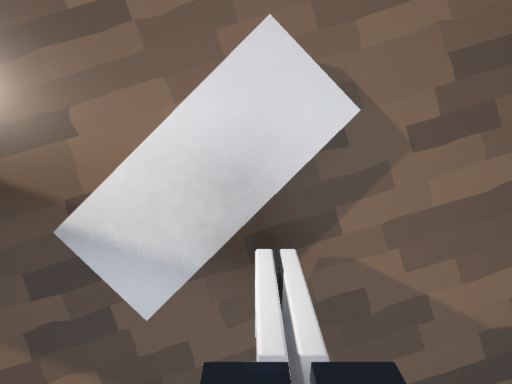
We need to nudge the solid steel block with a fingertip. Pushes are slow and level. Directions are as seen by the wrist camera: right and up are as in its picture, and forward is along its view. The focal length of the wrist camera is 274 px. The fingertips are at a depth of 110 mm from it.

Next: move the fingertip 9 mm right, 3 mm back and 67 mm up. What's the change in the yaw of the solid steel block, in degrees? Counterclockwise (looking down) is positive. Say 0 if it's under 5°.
23
